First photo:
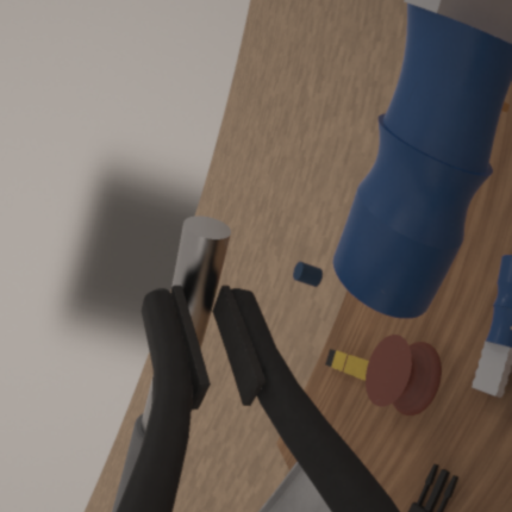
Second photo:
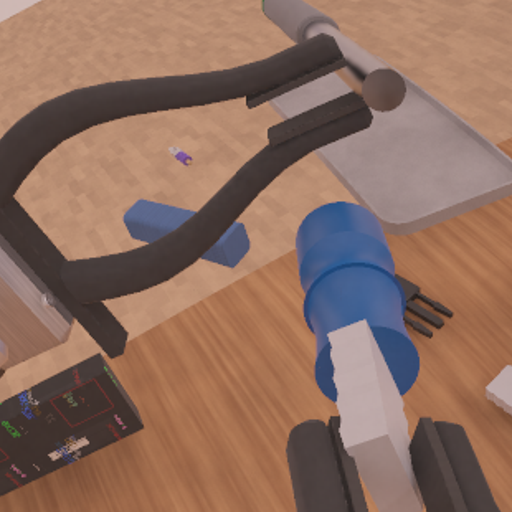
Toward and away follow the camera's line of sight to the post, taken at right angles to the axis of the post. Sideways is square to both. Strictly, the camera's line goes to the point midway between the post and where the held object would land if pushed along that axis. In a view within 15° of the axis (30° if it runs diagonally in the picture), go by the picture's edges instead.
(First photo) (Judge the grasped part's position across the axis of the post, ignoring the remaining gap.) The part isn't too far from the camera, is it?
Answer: No, it isn't.
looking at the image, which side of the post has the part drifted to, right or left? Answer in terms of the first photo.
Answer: right
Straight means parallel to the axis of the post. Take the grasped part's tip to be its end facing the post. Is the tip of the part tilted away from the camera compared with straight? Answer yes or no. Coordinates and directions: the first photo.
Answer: yes
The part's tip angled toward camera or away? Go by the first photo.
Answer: away
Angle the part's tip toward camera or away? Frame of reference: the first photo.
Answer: toward
